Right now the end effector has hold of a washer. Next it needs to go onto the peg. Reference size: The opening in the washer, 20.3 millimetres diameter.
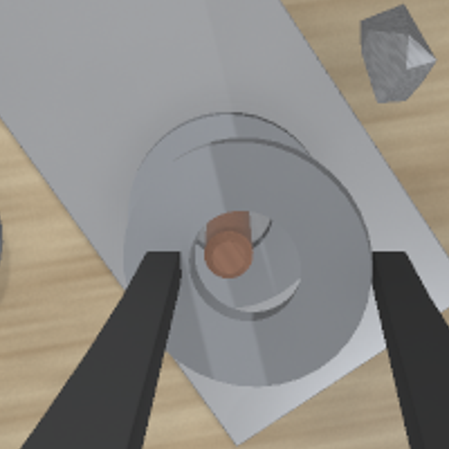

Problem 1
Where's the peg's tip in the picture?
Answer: (228, 257)
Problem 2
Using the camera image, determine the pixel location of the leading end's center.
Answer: (248, 258)
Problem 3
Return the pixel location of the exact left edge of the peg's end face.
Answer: (212, 258)
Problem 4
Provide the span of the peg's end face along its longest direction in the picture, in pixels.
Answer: 33 px
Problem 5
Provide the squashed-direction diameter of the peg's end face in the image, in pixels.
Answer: 32 px
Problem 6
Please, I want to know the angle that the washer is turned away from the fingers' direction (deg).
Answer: 11°
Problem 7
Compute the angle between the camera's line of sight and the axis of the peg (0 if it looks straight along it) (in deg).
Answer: 20°
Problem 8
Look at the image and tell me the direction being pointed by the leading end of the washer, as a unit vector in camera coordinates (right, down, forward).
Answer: [0.17, -0.11, 0.98]
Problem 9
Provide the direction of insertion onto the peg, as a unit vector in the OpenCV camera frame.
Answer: [-0.06, -0.11, 0.99]
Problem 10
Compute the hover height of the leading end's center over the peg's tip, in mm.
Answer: 8.9 mm
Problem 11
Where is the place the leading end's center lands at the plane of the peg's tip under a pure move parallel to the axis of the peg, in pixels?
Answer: (247, 242)
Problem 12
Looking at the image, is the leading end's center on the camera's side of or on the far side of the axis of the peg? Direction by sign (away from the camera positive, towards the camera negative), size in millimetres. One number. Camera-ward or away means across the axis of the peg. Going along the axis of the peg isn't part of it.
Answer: -2.8
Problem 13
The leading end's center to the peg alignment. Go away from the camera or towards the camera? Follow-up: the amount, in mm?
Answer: away, 2.8 mm
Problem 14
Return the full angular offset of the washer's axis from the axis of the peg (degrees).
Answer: 13°
